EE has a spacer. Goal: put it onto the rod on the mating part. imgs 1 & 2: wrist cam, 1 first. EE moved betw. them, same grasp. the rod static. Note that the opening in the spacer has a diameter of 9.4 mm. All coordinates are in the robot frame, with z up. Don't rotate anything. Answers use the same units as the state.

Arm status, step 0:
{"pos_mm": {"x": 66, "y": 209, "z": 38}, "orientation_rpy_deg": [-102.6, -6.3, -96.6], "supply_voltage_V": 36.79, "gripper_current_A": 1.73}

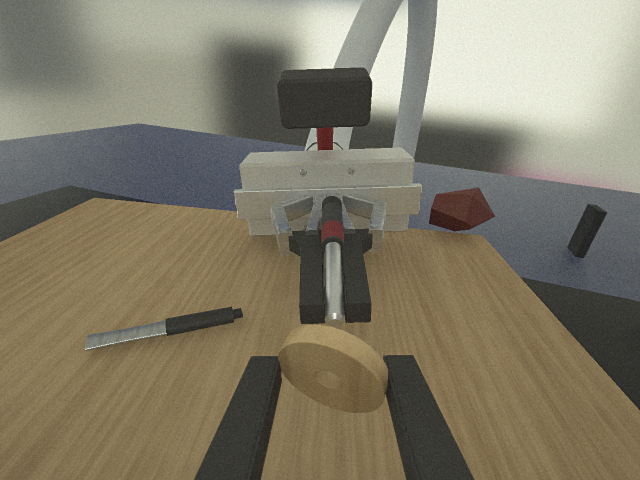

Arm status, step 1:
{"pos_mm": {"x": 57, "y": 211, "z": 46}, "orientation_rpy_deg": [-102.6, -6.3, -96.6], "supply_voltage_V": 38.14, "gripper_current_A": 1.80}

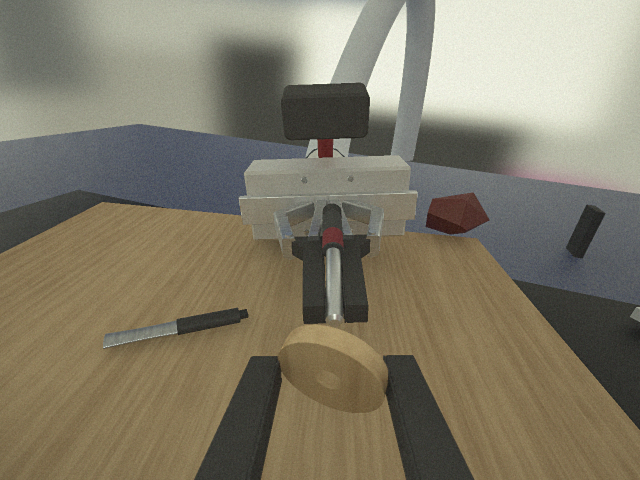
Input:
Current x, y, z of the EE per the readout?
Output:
{"x": 57, "y": 211, "z": 46}
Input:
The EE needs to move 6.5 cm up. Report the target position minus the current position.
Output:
{"x": 0, "y": 0, "z": 65}
